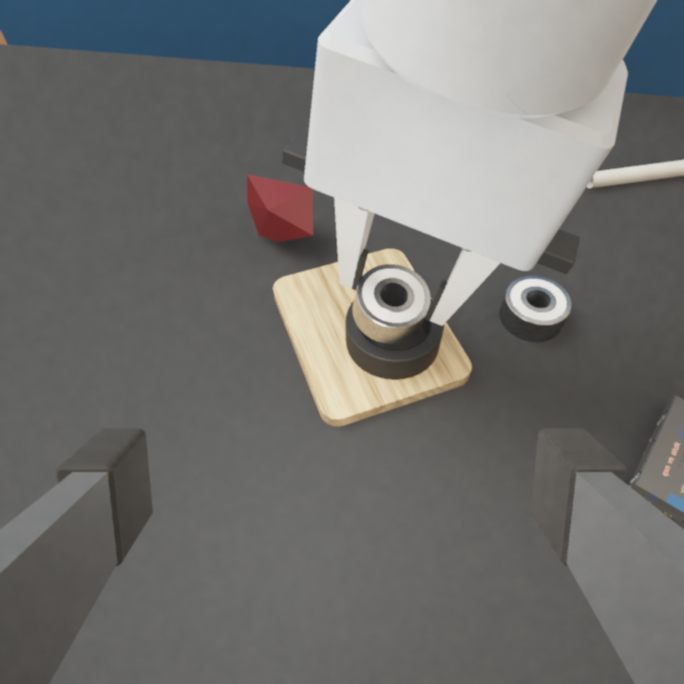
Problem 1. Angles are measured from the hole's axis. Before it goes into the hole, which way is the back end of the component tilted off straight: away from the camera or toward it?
The back end is tilted 8.1° toward the camera.
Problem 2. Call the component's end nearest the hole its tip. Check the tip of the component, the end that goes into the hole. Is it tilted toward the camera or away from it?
Away from it
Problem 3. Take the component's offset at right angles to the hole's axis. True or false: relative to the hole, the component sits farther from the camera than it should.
False
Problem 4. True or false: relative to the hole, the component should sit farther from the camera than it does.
True
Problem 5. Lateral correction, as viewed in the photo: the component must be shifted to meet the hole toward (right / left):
Right
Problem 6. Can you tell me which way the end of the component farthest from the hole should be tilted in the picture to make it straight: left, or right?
Left
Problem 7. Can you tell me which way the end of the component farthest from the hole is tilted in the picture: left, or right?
Right
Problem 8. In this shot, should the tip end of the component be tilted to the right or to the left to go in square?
It should be tilted to the right.
